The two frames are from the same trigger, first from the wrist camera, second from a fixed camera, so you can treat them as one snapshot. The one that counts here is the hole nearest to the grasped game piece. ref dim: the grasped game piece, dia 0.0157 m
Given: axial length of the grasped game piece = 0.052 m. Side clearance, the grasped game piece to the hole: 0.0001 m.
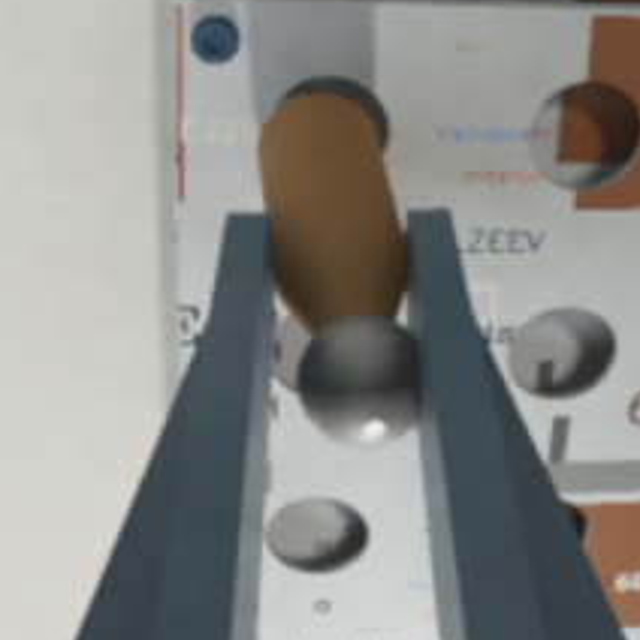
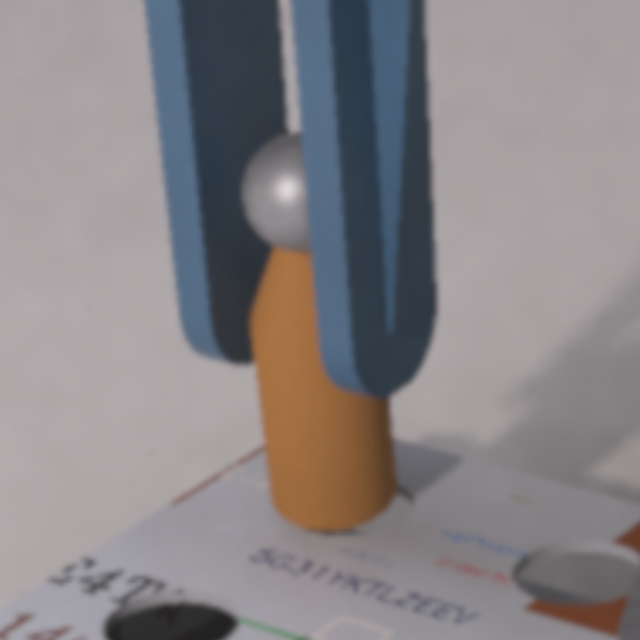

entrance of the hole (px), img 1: [329, 132]
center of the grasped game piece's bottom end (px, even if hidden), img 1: [316, 143]
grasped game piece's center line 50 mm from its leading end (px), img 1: [372, 416]
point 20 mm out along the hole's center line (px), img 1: [329, 198]
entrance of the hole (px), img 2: [349, 505]
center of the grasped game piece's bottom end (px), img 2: [334, 493]
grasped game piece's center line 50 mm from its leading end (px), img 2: [299, 154]
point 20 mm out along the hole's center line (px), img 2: [339, 358]
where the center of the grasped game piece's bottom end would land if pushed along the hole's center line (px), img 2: [335, 505]
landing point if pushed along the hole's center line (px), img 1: [316, 138]
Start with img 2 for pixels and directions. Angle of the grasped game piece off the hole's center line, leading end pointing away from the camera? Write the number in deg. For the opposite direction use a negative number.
12
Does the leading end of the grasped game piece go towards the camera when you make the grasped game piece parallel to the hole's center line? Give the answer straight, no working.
yes
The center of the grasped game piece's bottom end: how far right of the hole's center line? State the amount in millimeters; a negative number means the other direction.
-1.8
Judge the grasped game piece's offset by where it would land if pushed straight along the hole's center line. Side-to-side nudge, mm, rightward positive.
1.8 mm
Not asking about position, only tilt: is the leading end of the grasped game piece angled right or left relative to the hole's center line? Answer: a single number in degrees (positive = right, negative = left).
1
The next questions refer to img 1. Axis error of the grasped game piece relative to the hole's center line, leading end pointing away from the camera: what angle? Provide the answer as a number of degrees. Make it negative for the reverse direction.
-10
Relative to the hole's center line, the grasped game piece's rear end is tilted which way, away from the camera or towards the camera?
away
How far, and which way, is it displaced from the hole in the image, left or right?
1.6 mm left
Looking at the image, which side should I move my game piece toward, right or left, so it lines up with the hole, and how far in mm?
Right, 1.6 mm
